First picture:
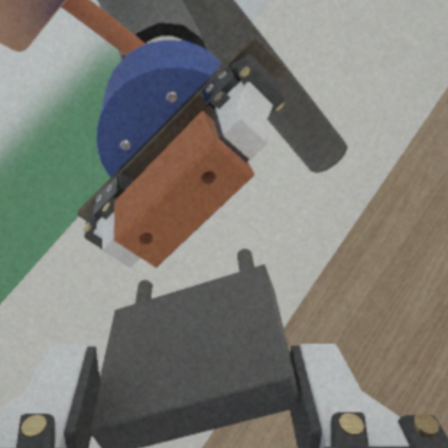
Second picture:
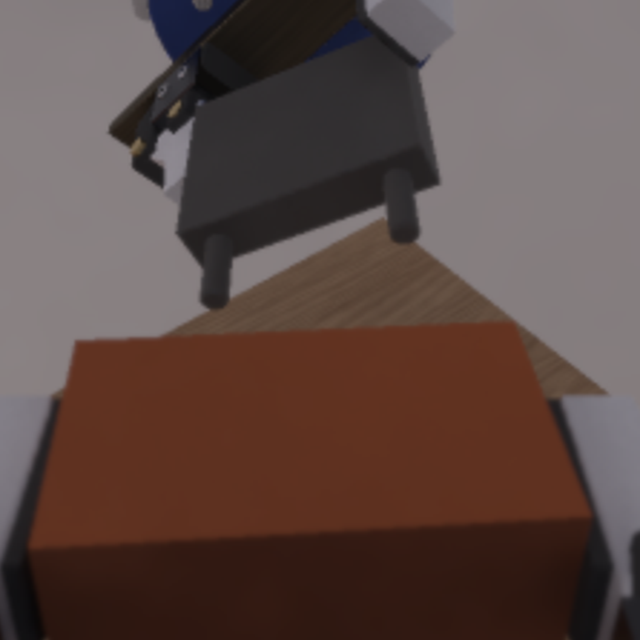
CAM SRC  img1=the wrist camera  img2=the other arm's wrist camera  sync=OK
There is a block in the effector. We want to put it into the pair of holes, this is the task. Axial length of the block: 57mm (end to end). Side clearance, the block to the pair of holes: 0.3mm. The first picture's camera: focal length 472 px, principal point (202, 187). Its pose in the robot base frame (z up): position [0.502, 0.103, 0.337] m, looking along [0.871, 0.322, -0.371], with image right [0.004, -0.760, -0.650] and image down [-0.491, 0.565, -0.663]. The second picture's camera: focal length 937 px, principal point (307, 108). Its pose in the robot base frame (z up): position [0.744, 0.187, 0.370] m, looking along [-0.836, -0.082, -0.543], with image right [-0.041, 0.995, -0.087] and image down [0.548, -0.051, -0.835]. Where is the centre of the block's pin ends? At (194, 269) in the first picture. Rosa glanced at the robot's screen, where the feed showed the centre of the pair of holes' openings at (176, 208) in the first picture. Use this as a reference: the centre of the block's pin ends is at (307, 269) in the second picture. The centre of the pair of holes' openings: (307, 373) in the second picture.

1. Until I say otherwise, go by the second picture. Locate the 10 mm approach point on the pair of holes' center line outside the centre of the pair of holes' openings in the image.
(303, 324)

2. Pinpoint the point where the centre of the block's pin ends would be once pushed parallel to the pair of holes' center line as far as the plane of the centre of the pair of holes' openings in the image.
(321, 404)

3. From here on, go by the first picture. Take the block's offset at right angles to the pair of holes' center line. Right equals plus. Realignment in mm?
-2 mm

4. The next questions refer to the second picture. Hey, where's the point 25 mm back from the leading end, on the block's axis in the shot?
(305, 176)

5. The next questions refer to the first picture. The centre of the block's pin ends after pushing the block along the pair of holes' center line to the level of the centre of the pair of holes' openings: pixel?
(184, 220)

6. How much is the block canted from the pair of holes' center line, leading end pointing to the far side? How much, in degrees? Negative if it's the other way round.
4

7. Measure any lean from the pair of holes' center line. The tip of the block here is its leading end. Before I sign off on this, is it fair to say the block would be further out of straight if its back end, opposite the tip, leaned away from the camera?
No

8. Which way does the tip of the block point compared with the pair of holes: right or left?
Right

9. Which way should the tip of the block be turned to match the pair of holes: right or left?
Left

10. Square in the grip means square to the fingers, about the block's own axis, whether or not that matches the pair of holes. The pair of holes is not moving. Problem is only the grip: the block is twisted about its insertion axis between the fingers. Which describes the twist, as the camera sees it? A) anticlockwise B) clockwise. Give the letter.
A

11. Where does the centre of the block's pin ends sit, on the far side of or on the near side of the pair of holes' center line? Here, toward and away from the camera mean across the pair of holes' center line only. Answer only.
far side

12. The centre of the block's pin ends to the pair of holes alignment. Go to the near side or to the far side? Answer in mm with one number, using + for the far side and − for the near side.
-6

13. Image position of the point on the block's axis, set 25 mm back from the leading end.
(194, 321)

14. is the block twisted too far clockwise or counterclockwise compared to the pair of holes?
clockwise

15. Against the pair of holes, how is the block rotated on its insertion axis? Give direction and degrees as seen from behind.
Clockwise 26°

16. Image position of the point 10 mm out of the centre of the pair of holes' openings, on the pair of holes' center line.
(179, 222)

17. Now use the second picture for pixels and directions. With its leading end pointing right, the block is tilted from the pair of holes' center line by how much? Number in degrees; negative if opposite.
-4

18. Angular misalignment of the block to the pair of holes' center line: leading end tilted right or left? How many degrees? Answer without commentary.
4° left

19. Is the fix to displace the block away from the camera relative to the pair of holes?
No
